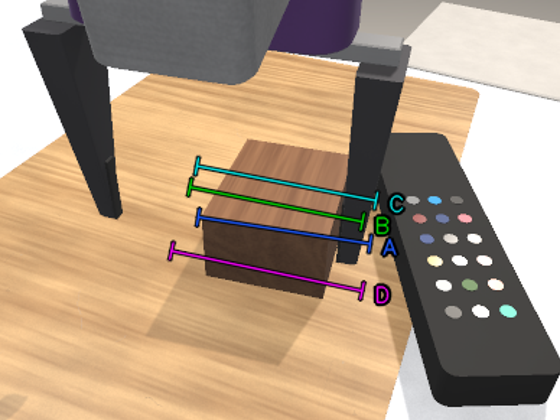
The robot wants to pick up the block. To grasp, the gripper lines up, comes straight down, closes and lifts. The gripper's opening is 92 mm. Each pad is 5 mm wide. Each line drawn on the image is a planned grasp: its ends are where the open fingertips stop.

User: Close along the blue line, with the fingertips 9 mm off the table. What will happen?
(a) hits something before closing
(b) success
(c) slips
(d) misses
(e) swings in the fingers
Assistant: b
